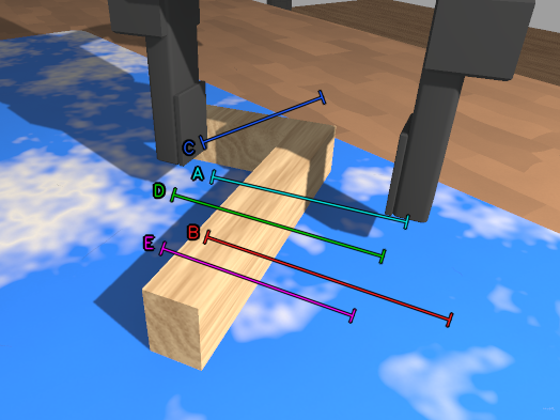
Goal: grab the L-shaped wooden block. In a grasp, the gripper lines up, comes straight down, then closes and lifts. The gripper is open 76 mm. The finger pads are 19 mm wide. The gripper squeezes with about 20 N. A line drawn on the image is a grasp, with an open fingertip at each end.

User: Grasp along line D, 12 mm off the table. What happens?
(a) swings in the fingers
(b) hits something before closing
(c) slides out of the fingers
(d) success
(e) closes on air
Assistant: d
